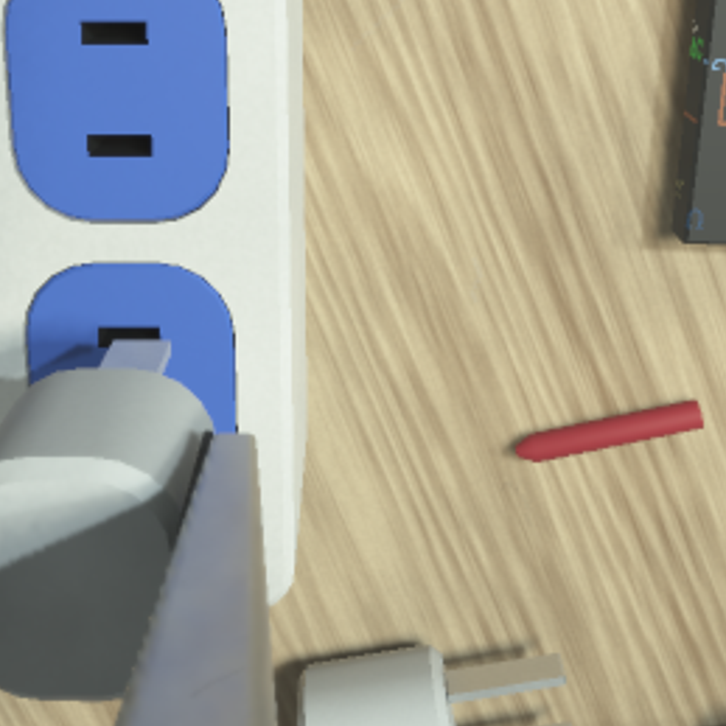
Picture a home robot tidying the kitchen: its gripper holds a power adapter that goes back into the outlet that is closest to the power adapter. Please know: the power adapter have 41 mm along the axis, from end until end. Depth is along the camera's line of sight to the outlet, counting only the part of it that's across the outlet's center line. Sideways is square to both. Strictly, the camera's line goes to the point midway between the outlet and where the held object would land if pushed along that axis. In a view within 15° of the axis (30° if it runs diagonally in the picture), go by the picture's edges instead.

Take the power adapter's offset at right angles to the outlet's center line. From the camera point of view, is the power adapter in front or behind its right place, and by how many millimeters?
In front, 3 mm
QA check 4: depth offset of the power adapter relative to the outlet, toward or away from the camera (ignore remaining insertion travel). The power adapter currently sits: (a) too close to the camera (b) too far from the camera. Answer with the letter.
a
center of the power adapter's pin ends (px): (145, 398)
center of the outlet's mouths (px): (131, 386)
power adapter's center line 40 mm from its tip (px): (67, 582)
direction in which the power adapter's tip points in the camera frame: [0.00, -0.25, 0.97]
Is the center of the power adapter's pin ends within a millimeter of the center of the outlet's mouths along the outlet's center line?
no
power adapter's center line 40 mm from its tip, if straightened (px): (69, 587)
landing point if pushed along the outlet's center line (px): (157, 369)
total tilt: 1°
